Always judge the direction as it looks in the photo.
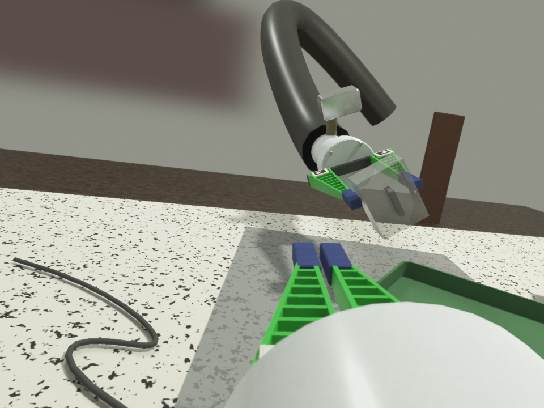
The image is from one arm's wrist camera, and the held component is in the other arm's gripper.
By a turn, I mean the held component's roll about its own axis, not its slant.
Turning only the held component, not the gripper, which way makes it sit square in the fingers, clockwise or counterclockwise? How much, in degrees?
clockwise, 13 deg

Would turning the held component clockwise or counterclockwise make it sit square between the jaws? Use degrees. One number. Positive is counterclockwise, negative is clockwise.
-13
